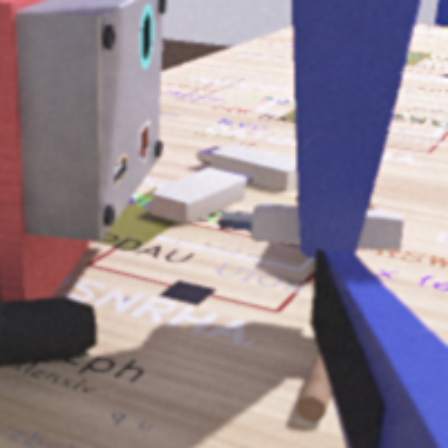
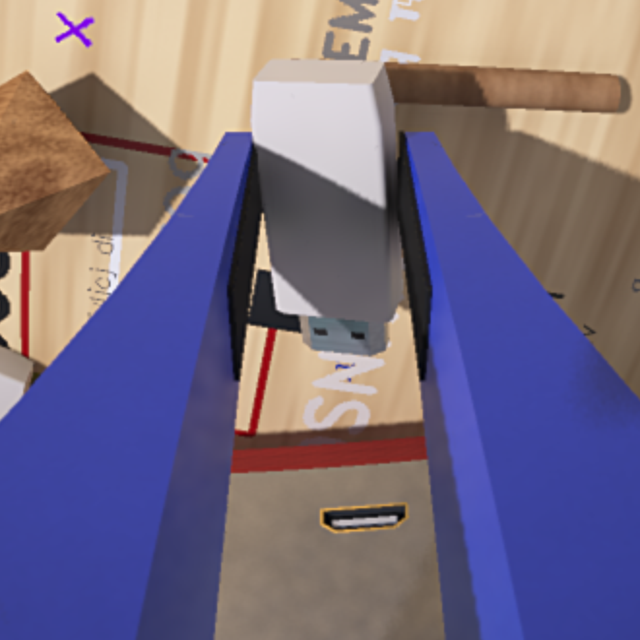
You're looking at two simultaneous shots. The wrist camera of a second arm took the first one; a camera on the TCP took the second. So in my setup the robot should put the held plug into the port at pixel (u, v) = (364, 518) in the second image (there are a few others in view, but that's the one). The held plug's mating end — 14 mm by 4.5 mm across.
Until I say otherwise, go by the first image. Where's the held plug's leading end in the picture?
(223, 218)
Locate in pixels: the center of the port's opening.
(120, 169)
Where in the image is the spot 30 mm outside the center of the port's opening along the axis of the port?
(228, 178)
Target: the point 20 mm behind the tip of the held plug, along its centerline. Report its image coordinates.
(295, 224)
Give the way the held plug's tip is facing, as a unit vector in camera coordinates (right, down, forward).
[-0.97, -0.09, 0.20]
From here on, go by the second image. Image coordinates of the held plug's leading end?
(344, 345)
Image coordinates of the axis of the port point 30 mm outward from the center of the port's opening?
(348, 389)
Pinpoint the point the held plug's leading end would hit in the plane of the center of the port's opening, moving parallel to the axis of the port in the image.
(359, 470)
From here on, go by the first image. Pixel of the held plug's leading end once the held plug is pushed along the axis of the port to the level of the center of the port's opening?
(120, 209)
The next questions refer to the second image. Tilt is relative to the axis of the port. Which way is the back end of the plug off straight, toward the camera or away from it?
Toward the camera, by 2°.
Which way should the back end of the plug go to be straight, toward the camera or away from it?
Away from the camera, by 2°.
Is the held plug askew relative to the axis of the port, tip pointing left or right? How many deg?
Left, 1°
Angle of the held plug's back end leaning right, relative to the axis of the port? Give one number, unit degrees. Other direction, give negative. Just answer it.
1
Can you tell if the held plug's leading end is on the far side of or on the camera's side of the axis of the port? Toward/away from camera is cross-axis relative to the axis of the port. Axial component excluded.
Far side
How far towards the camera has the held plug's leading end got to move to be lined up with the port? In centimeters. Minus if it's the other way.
1.2
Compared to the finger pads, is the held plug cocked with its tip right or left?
Right
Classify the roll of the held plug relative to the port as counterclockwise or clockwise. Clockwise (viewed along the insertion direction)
Clockwise
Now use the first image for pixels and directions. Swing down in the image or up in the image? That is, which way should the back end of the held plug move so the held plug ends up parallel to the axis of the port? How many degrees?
Down, 1°
